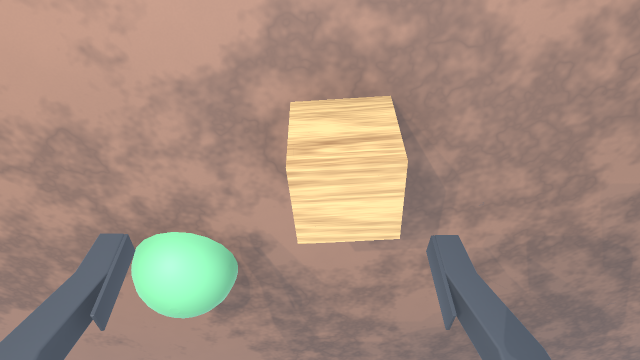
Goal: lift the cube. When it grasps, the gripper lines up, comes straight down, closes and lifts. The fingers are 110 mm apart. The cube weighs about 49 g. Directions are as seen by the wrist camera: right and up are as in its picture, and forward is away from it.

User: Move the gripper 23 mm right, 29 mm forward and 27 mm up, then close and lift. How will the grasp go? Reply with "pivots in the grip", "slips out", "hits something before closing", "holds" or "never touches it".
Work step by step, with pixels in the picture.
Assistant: Open fingertips: [215, 169] and [464, 171]
Their height above the table: 17 mm
Way in: clear.
The fingers overlap it by 26 mm from their tips.
Width at the pads: 43 mm
Once gripped, the pads press on it about 5° from head-on.
Weight: about 49 g
Center of mass: [344, 169], 5 mm horizontally from the middle of where it's gripped
The pads can hold that.
Answer: holds

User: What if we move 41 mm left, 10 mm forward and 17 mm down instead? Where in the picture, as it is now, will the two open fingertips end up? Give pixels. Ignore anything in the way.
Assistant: [38, 282] and [318, 282]

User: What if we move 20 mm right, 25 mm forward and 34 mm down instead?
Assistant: [205, 311] and [459, 311]

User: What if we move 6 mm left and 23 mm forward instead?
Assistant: [143, 233] and [401, 234]

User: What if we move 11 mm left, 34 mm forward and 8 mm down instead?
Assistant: [142, 247] and [385, 248]

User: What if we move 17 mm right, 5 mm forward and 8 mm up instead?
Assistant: [181, 219] and [468, 220]

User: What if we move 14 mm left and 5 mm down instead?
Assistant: [94, 255] and [391, 255]

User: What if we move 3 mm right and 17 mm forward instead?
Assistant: [159, 235] and [425, 236]
